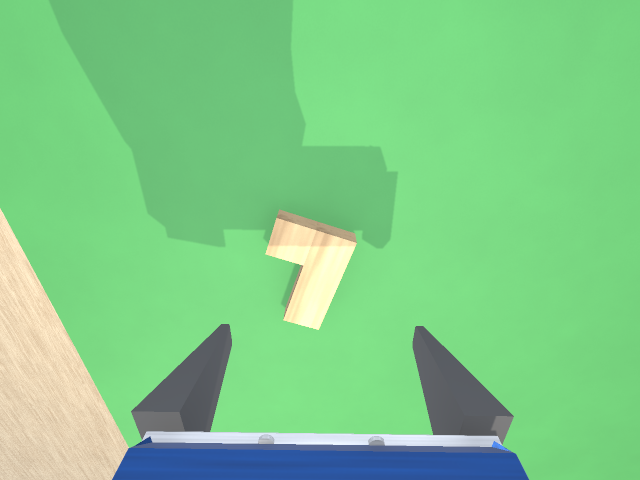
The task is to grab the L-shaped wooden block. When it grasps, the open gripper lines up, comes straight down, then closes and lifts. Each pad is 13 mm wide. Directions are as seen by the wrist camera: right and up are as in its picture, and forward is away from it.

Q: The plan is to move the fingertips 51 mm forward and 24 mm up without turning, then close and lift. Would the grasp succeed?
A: Yes.

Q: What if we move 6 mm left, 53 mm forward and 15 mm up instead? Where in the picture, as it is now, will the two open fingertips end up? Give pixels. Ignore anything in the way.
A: [244, 286] and [381, 288]

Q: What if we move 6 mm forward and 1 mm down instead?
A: [233, 332] and [410, 333]
